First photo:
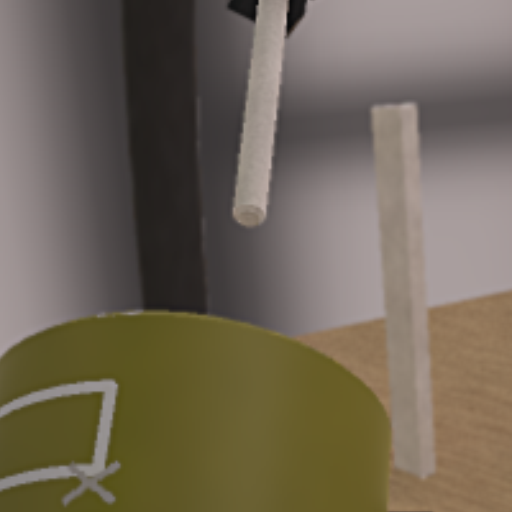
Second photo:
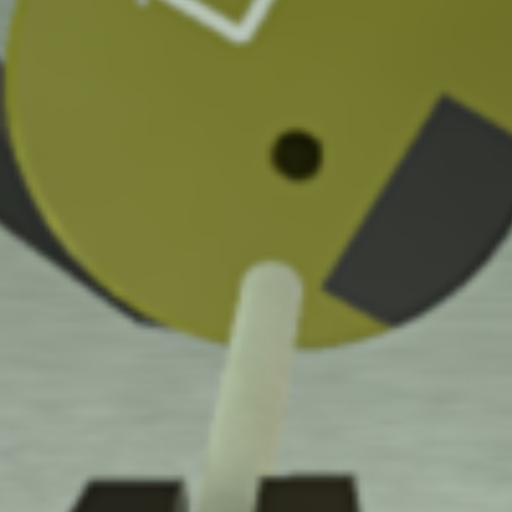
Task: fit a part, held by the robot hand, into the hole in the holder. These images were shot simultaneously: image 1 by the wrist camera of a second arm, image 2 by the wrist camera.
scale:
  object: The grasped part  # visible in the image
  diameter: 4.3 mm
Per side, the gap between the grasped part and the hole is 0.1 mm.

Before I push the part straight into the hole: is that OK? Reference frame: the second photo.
Yes. It's lined up and straight, so slide it straight in.
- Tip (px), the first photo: [248, 219]
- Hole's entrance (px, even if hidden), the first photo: [223, 434]
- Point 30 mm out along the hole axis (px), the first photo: [247, 229]
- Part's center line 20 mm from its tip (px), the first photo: [262, 100]
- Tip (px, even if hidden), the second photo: [272, 287]
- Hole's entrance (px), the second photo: [297, 156]
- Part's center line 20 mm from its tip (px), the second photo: [253, 395]
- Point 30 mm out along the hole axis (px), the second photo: [275, 279]
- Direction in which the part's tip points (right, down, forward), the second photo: [0.00, -0.42, 0.91]
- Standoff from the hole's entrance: 31.6 mm
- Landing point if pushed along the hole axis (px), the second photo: [296, 156]
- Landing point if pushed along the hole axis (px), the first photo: [224, 434]
